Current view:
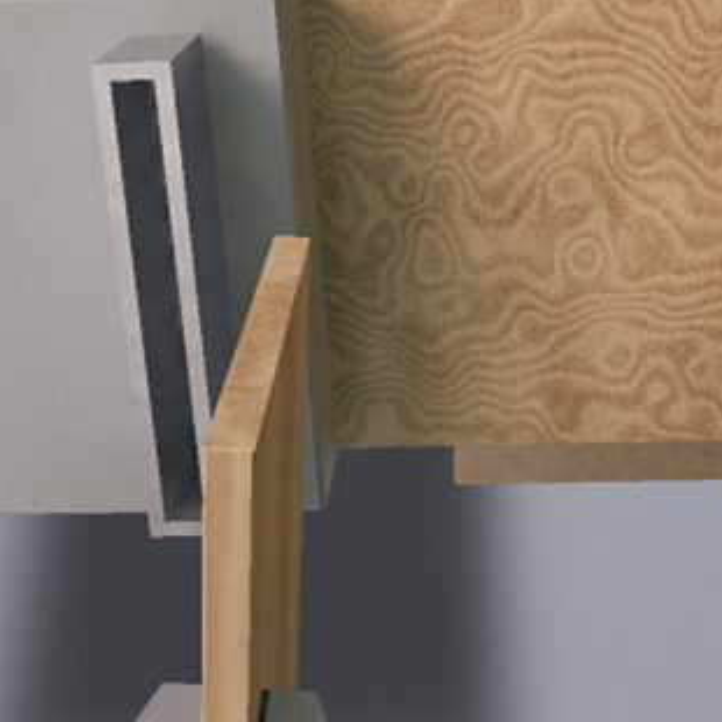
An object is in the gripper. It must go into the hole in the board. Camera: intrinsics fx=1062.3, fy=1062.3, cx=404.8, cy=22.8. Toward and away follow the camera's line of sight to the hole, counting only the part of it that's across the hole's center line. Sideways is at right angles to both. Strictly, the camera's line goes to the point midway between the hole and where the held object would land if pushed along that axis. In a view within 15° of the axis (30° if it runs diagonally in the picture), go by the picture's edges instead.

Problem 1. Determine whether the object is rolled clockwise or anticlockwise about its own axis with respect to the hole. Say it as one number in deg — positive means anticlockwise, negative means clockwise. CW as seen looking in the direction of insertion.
-6
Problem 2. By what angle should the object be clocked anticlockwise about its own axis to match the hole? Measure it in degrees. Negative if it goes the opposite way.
6
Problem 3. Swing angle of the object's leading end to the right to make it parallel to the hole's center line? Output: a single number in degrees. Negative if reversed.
2
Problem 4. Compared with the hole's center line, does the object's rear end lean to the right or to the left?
Right
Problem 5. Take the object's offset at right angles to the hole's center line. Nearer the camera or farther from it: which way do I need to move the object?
Nearer the camera.
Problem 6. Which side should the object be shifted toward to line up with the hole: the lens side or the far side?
the lens side
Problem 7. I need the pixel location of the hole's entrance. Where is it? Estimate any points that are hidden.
(160, 311)
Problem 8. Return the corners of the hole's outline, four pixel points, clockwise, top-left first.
(109, 80), (154, 78), (206, 521), (164, 522)
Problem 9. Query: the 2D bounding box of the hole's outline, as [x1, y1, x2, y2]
[109, 78, 206, 522]
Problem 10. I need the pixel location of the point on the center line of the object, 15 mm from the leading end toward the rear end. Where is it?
(266, 588)
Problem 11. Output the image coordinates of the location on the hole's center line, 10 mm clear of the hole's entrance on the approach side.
(136, 350)
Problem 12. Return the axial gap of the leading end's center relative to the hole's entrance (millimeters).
22
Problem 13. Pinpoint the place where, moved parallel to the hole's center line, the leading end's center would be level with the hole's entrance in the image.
(314, 383)
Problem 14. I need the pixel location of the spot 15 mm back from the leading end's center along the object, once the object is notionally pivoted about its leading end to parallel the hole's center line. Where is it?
(260, 588)
